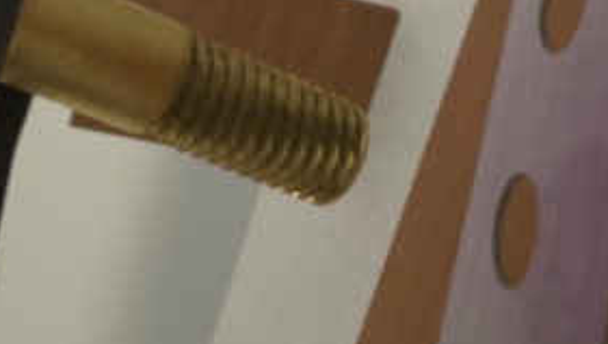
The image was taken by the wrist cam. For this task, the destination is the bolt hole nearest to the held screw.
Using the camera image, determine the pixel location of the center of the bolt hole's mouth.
(514, 229)

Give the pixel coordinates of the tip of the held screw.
(340, 155)

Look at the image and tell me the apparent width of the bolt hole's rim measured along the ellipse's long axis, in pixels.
118 px

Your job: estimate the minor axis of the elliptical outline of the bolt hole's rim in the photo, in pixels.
44 px

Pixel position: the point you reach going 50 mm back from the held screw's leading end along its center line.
(32, 24)

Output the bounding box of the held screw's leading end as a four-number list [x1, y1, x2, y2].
[312, 109, 369, 203]

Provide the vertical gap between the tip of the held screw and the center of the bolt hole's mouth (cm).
3.10 cm

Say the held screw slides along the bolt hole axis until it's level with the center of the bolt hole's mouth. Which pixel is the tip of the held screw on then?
(524, 192)

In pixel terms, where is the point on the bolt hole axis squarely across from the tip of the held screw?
(329, 193)

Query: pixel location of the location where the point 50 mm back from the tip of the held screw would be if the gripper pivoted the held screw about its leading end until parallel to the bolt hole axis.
(2, 86)

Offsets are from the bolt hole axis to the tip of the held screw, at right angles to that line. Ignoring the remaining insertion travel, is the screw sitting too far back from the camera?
No.

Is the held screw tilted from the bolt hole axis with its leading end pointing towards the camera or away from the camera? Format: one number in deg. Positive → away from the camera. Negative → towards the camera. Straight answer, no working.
+17

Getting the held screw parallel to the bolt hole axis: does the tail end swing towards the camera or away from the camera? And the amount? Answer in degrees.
away, 17°

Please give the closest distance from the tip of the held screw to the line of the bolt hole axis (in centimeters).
0.61 cm
